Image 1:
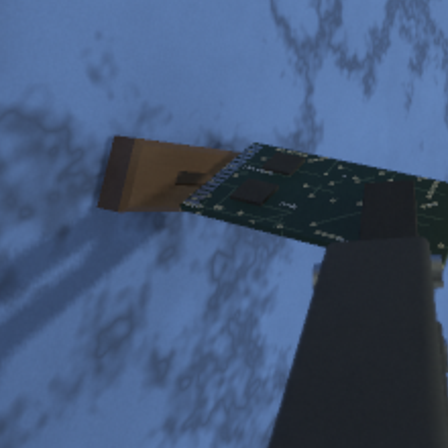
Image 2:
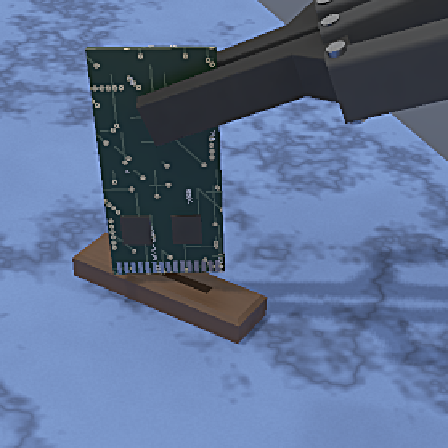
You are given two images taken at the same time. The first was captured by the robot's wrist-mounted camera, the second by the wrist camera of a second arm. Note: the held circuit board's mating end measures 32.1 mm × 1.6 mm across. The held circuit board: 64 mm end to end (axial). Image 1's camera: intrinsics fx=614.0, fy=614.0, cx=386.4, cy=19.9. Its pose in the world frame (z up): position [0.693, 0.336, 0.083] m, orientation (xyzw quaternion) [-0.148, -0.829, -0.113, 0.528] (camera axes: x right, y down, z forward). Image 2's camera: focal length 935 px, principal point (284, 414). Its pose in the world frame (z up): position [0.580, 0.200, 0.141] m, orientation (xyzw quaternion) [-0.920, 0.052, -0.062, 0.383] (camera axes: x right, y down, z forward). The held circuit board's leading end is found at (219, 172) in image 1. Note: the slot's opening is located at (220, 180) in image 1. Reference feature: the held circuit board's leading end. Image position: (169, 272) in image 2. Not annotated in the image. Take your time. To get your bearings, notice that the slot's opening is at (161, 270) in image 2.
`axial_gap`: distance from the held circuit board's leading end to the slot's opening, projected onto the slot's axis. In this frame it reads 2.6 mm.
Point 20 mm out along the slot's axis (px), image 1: (283, 192)
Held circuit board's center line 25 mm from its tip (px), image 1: (306, 192)
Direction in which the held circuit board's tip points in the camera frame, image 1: [-0.94, -0.11, 0.33]
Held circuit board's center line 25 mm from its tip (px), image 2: (162, 192)
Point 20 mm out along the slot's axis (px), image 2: (159, 212)
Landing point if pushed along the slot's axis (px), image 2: (169, 279)
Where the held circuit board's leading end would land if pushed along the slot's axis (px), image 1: (211, 171)

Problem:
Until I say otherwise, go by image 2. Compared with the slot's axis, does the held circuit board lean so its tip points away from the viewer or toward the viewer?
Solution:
Toward

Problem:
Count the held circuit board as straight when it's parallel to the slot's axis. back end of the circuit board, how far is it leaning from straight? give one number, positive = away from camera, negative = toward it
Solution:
+6°

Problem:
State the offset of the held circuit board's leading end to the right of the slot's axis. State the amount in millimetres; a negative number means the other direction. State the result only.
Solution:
2.4

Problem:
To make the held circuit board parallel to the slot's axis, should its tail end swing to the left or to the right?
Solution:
Right

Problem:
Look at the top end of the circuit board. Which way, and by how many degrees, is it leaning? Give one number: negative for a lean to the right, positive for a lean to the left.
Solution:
+3°

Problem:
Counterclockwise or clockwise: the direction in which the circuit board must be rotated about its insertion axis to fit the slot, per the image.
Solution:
clockwise

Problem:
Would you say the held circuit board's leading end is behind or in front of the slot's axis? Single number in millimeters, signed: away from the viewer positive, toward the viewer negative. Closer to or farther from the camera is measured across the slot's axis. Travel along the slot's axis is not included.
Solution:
-4.3
